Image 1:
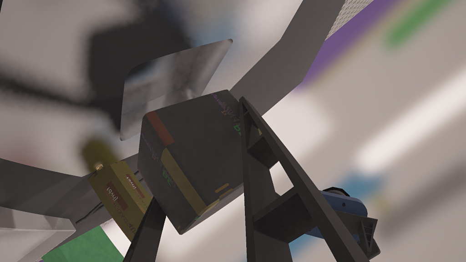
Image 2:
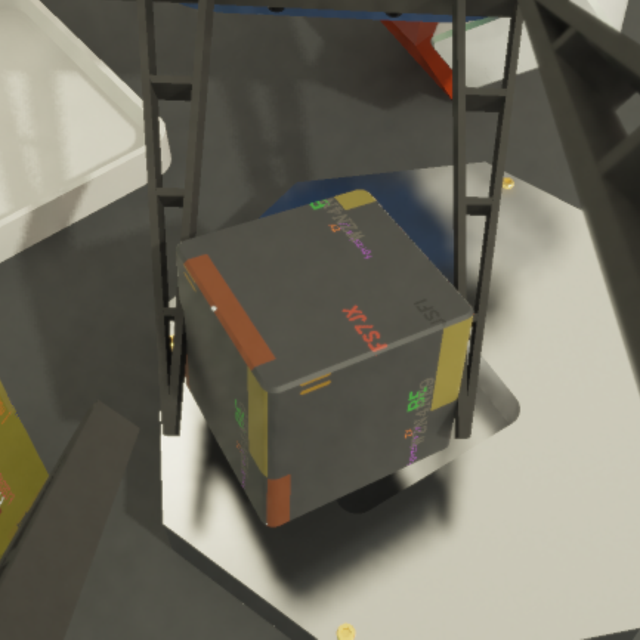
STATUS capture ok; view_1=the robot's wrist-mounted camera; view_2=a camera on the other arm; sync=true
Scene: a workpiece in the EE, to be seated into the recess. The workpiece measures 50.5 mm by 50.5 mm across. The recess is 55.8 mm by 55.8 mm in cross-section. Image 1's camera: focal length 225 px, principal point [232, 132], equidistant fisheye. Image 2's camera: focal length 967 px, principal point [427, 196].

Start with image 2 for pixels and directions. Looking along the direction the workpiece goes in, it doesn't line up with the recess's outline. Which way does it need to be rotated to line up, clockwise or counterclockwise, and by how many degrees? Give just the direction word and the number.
counterclockwise 2

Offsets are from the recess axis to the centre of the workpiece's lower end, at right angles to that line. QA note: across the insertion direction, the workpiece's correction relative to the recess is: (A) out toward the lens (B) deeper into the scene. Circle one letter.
B

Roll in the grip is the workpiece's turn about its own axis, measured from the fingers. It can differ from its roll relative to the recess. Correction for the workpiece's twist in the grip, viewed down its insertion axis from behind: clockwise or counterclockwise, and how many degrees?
Clockwise 30°

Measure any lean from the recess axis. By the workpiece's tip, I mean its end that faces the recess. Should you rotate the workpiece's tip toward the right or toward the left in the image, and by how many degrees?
Toward the right, 3°

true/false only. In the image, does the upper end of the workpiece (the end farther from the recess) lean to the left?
false

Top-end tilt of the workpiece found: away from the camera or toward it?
The top end is tilted 10° away from the camera.

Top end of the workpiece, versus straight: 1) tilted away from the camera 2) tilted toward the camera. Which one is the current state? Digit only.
1
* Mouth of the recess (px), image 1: [172, 91]
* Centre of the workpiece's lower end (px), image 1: [179, 130]
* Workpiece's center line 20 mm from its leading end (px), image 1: [199, 158]
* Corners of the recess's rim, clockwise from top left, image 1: [126, 68], [236, 37], [196, 103], [119, 143]
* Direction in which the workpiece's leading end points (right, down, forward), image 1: [-0.60, -0.75, 0.28]
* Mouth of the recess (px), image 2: [385, 384]
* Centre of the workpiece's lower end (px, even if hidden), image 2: [315, 412]
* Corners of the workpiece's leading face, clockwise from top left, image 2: [186, 380], [353, 319], [449, 445], [268, 529]
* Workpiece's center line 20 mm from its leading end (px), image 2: [318, 357]
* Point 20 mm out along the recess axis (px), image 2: [387, 344]
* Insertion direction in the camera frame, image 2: [-0.06, 0.67, 0.74]
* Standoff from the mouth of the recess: 11.4 mm
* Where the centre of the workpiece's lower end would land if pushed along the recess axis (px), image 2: [317, 434]
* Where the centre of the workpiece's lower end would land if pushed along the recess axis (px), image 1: [167, 114]
